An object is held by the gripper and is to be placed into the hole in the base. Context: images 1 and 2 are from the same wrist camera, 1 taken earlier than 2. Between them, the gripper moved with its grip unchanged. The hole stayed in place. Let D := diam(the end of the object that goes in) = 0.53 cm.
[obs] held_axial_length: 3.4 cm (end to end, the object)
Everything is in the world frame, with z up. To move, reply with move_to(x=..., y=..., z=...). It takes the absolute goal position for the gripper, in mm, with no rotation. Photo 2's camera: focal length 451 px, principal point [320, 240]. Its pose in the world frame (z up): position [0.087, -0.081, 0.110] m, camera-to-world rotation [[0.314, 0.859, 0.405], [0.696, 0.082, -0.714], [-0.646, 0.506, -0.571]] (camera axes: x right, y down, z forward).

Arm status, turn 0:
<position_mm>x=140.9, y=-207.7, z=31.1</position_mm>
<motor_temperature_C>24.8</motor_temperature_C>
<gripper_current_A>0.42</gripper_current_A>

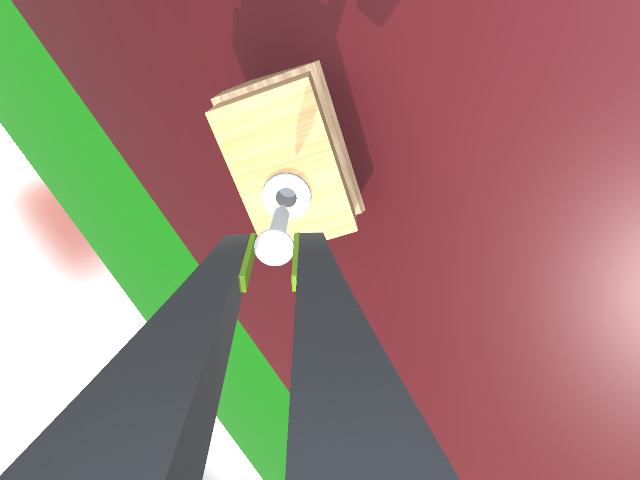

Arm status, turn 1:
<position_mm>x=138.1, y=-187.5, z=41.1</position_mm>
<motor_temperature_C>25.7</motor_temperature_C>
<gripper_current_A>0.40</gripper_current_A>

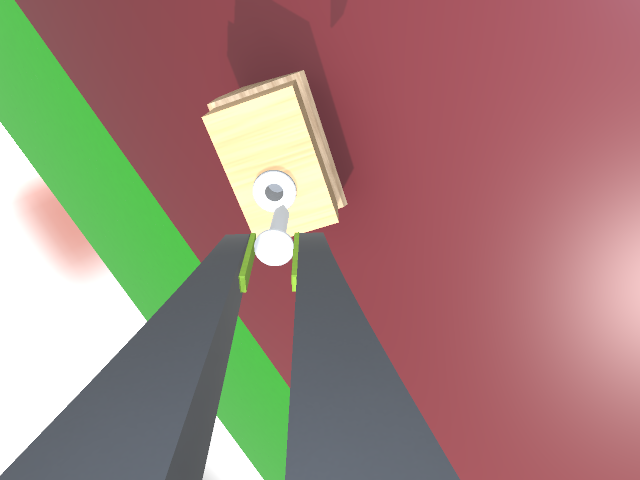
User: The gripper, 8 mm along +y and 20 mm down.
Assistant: move_to(x=138.1, y=-179.5, z=21.1)

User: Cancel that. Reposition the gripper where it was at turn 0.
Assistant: move_to(x=140.9, y=-207.7, z=31.1)
